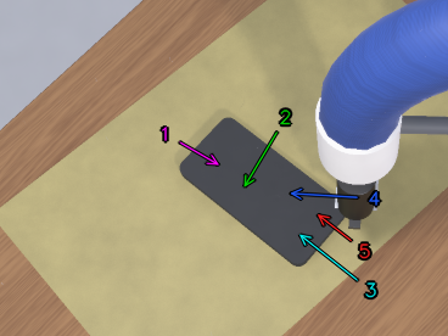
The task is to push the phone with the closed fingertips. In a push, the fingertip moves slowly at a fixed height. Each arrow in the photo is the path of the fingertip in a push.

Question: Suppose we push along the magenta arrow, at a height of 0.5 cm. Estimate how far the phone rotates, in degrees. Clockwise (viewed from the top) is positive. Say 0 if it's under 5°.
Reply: 0
